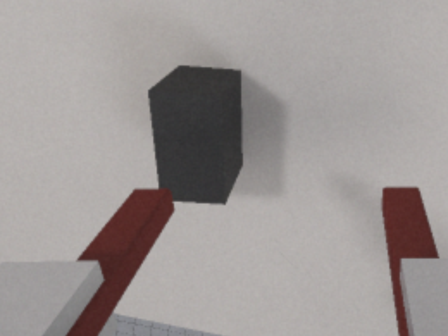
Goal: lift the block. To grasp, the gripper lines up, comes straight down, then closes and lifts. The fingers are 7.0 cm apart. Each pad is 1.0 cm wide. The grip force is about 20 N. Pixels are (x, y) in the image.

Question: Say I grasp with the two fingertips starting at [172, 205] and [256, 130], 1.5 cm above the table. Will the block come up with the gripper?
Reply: No
